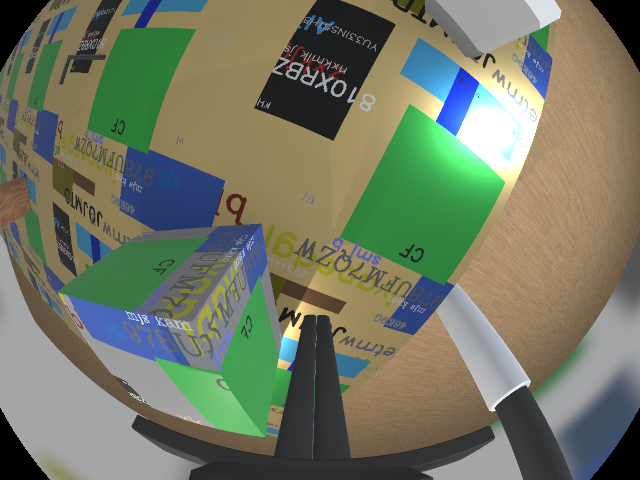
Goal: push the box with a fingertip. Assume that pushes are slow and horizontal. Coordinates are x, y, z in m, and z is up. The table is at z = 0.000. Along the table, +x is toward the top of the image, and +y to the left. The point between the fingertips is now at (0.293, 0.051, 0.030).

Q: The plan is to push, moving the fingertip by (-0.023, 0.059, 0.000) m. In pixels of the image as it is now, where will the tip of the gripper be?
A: (221, 338)

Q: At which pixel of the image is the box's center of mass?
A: (183, 327)

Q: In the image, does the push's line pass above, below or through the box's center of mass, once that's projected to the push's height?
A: Below it

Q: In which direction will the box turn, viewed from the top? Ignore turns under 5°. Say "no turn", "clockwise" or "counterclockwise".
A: clockwise

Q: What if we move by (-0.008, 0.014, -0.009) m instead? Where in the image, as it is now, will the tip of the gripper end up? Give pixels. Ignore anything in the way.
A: (292, 317)

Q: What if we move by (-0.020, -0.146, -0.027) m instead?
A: (493, 298)

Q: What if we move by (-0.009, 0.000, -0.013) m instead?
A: (317, 313)

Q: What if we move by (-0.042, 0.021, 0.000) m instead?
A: (284, 363)
